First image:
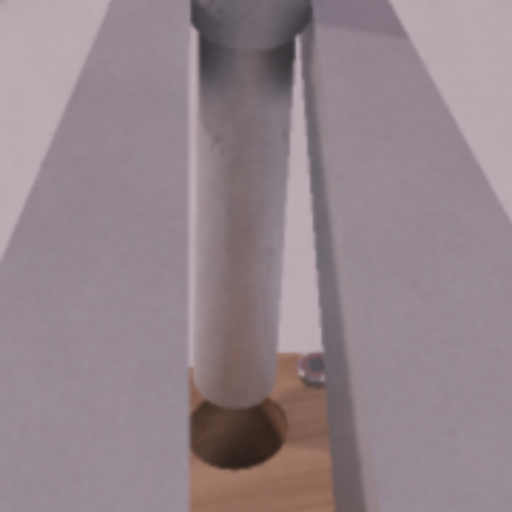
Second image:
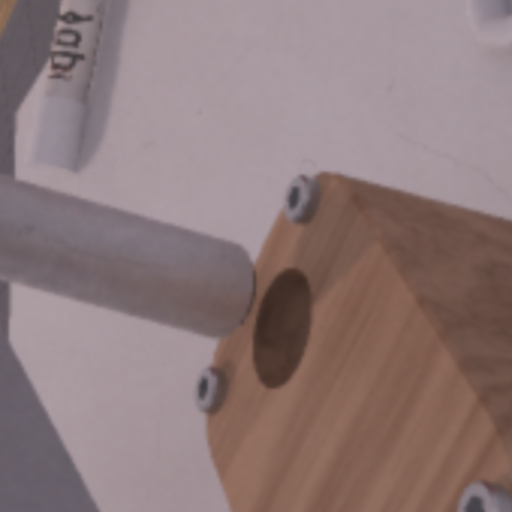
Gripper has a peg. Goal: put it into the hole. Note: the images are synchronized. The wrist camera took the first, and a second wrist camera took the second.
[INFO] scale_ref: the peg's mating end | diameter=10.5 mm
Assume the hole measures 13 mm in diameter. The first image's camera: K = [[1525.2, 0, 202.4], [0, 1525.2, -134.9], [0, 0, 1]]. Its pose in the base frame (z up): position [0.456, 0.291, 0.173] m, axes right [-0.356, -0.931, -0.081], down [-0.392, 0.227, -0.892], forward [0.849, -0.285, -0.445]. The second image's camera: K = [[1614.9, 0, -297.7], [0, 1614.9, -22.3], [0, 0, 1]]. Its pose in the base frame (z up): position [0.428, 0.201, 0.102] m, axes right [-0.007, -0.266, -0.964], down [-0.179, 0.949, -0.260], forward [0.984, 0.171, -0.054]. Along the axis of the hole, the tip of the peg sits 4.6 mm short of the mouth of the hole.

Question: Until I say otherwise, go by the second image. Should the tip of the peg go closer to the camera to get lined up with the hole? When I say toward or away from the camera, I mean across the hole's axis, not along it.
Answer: yes
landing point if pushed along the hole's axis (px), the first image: (236, 407)
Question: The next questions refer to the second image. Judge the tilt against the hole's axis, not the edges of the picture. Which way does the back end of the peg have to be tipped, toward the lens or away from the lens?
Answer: Away from the lens
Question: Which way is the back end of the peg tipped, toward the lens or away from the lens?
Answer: Toward the lens
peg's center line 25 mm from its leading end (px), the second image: (24, 233)
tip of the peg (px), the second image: (233, 293)
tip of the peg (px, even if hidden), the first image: (234, 380)
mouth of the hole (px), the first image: (236, 428)
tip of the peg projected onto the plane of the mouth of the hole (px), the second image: (274, 304)
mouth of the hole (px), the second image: (281, 327)
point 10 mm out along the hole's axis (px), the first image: (230, 369)
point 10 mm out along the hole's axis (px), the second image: (192, 304)
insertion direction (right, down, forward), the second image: [0.96, 0.26, 0.05]
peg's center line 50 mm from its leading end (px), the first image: (245, 74)
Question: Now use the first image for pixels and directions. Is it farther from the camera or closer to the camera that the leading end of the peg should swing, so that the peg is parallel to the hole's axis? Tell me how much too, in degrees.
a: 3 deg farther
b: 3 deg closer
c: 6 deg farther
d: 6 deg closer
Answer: d
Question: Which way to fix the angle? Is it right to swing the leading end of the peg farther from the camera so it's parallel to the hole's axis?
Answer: no
